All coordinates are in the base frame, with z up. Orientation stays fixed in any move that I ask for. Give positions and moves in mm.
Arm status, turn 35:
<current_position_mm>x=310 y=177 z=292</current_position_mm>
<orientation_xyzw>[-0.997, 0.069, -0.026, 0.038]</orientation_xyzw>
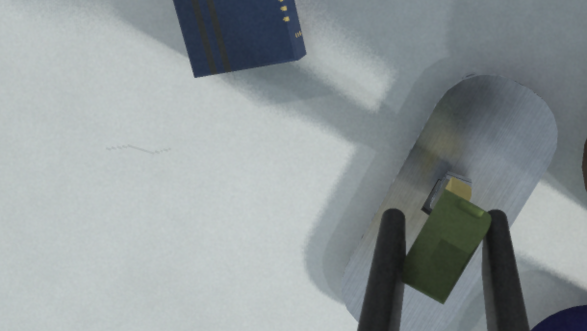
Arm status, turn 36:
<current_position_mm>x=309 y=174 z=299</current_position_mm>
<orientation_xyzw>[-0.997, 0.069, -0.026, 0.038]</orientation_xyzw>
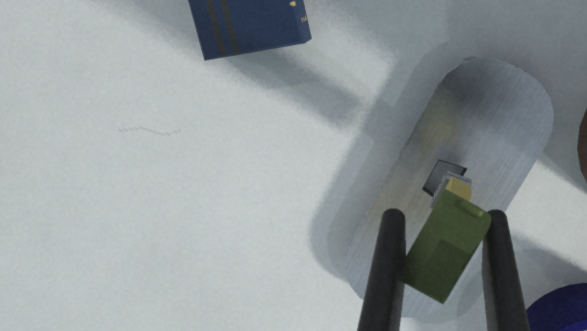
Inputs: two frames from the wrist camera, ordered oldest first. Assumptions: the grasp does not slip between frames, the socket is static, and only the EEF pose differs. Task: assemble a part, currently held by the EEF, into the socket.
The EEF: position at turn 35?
x=310 y=177 z=292

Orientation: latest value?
[-0.997, 0.069, -0.026, 0.038]
